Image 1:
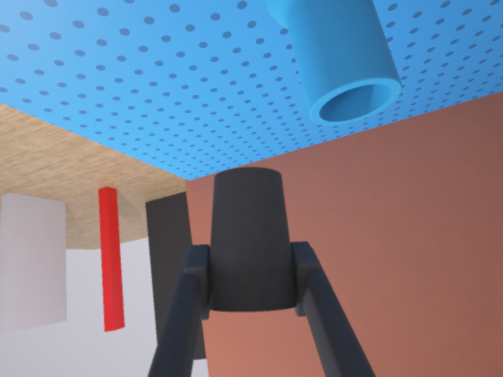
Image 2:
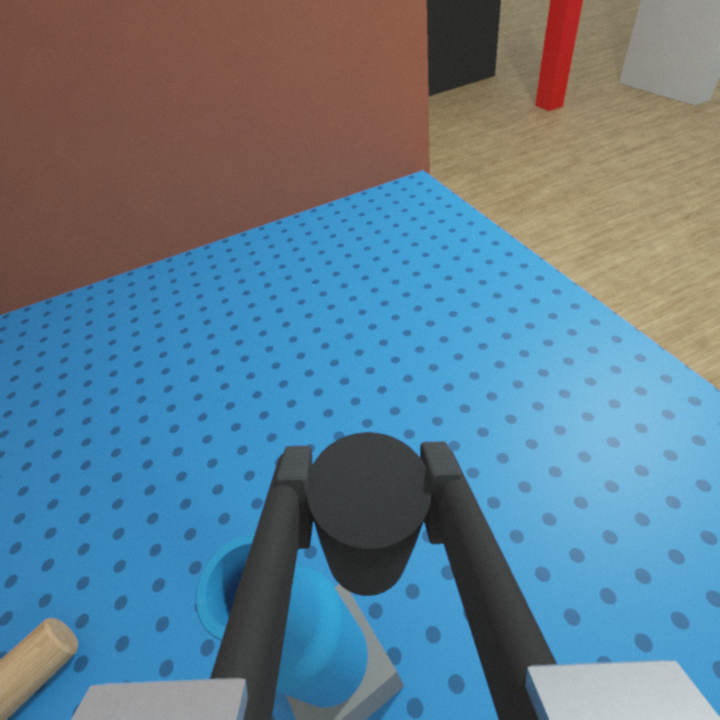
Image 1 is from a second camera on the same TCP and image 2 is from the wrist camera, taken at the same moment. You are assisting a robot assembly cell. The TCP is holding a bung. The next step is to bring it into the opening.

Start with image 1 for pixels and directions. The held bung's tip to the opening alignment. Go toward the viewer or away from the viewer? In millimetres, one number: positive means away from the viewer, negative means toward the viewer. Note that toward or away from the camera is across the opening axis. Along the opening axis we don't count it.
11
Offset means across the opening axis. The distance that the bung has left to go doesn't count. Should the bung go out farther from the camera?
Yes
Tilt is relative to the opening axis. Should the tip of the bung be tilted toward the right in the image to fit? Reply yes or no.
no
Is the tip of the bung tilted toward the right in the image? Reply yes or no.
yes
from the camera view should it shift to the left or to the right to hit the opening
to the right
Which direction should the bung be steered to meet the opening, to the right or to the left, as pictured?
It should be steered to the right.
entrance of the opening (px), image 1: [354, 104]
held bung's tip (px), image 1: [247, 177]
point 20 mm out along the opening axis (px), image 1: [370, 158]
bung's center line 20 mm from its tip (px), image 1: [250, 240]
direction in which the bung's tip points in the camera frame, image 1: [-0.03, -0.96, 0.27]
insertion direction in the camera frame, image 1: [-0.17, -0.95, 0.27]
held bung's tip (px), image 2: [366, 552]
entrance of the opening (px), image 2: [244, 583]
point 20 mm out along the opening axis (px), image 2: [220, 563]
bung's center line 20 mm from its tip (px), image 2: [367, 522]
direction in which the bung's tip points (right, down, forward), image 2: [0.00, 0.68, 0.74]
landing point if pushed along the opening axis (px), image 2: [375, 574]
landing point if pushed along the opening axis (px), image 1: [237, 121]
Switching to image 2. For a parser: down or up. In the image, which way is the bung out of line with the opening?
up
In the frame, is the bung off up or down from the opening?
up
